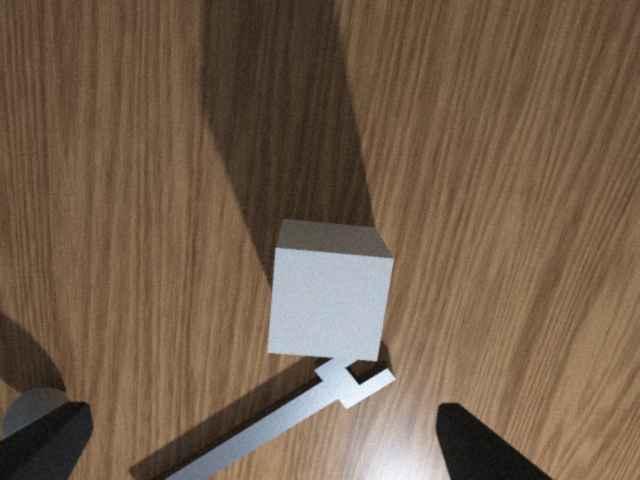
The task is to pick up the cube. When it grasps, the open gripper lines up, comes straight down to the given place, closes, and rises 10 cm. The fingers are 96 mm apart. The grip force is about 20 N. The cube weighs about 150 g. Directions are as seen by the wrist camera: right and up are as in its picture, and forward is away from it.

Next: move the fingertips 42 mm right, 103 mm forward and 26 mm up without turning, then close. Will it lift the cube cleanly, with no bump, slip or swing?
No.

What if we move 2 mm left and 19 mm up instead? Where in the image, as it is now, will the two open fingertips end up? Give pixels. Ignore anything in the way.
(83, 349) and (428, 351)

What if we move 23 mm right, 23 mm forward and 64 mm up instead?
(200, 192) and (486, 198)

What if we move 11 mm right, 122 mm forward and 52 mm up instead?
(229, 234) and (395, 237)
